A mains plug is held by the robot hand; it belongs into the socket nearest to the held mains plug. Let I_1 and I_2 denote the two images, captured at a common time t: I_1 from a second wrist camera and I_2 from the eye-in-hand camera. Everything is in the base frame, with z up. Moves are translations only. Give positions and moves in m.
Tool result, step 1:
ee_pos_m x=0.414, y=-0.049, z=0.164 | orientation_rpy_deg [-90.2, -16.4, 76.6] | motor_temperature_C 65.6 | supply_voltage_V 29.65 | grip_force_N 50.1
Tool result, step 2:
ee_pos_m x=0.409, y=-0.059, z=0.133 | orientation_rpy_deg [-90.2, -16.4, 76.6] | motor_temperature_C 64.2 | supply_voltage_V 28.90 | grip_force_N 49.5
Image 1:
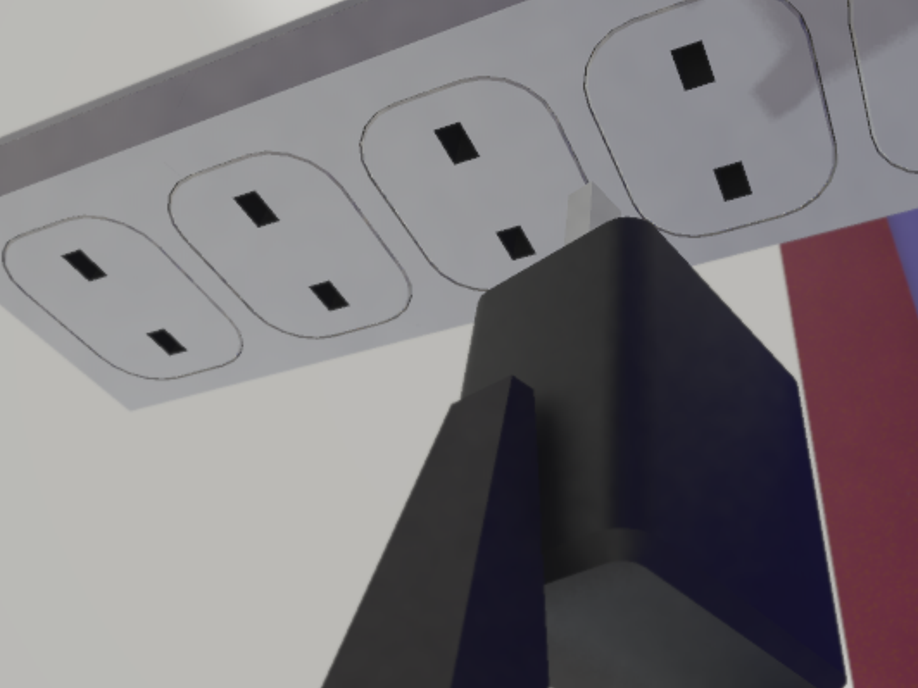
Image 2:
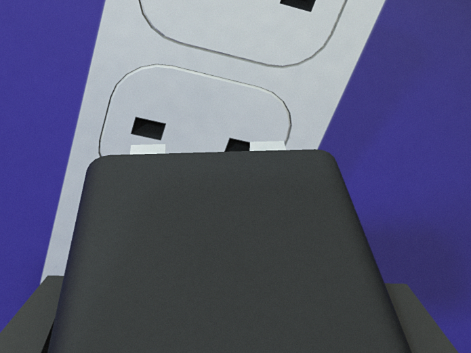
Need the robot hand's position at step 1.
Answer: x=0.414, y=-0.049, z=0.164

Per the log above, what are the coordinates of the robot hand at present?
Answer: x=0.409, y=-0.059, z=0.133
